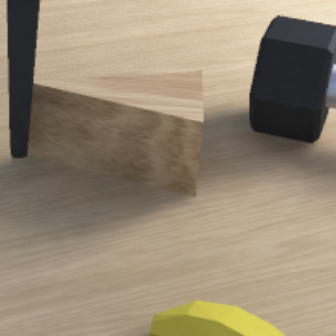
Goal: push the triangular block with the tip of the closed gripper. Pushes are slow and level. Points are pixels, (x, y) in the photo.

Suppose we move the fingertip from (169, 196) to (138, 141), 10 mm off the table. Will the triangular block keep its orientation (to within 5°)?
No.
